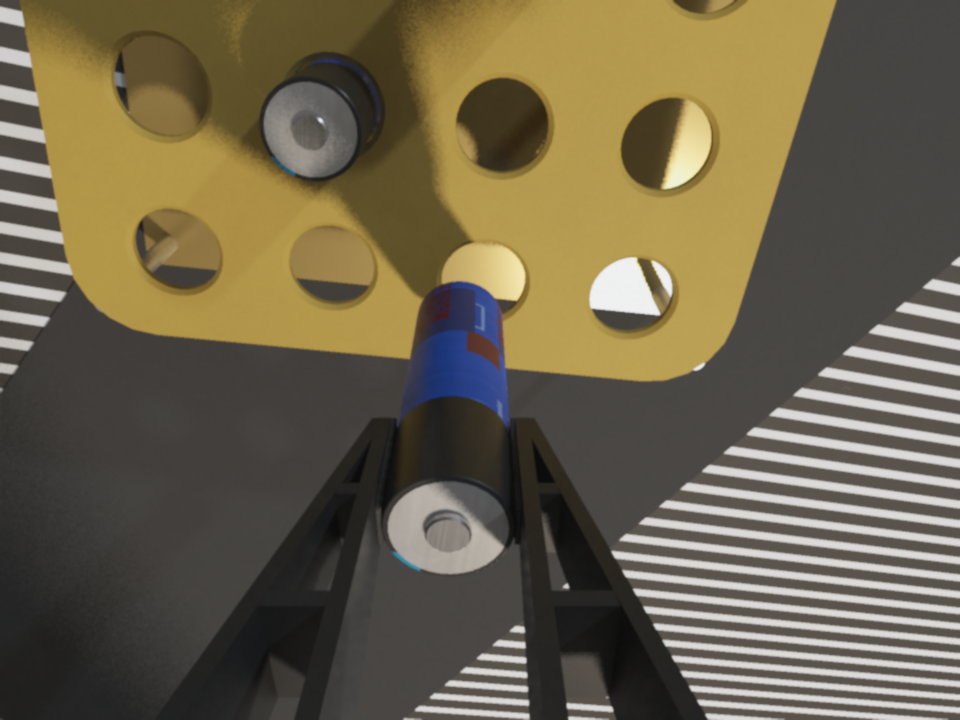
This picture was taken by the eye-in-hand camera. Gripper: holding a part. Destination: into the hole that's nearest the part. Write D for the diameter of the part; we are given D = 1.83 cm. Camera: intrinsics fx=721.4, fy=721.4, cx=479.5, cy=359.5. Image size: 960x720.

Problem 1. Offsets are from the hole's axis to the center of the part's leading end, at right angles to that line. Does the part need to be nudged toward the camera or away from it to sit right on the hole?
Toward it
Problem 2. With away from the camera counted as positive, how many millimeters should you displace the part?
-3 mm
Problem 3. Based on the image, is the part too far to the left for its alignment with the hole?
Yes
